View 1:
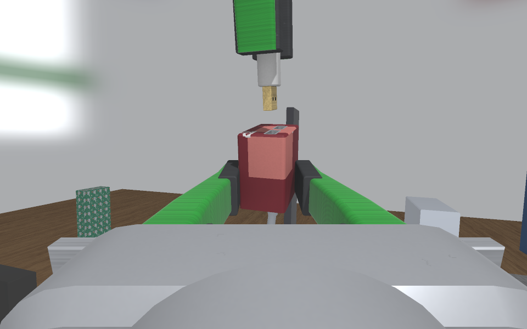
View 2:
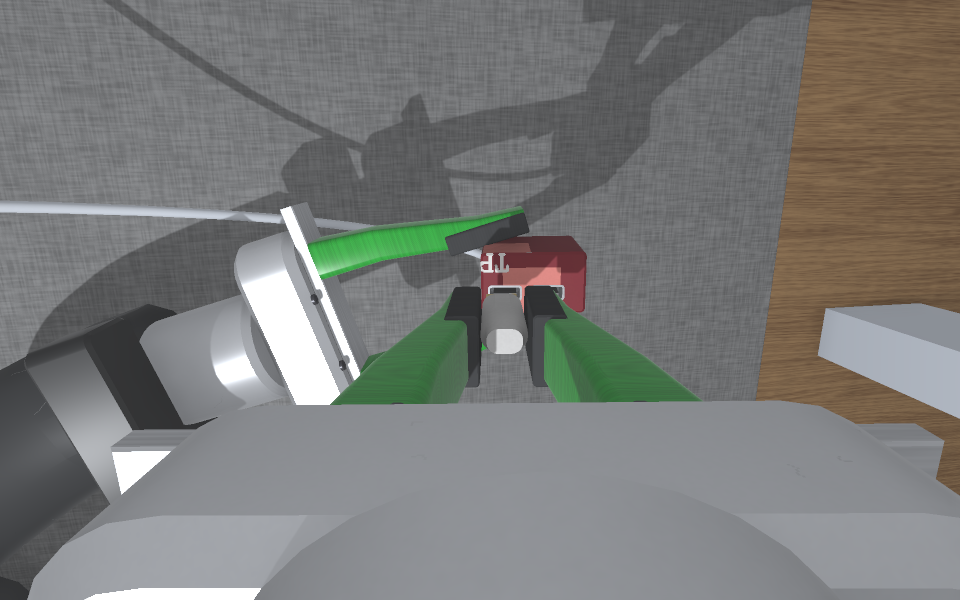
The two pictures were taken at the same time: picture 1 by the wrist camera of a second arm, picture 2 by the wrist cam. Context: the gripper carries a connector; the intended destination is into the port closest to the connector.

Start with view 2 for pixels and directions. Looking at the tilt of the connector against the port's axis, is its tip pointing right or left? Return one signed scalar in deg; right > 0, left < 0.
-1
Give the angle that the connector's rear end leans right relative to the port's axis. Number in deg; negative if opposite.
1
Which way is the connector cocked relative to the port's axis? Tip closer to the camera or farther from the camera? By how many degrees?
Farther, 2 degrees
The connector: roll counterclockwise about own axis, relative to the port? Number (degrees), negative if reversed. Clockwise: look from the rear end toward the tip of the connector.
0
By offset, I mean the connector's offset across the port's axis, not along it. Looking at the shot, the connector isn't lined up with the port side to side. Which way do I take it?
Right
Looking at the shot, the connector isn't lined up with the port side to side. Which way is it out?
Left
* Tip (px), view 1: [270, 110]
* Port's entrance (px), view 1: [272, 132]
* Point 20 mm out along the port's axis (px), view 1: [272, 93]
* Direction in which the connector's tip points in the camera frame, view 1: [0.04, 0.97, 0.24]
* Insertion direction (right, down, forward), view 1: [0.01, 0.96, 0.27]
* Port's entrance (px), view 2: [504, 293]
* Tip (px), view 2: [501, 299]
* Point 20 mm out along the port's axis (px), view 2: [505, 307]
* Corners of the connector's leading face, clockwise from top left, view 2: [486, 293], [516, 293], [516, 304], [486, 304]
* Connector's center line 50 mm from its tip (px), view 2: [504, 339]
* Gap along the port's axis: 11.8 mm
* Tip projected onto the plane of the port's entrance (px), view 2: [501, 291]
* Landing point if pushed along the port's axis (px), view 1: [270, 132]
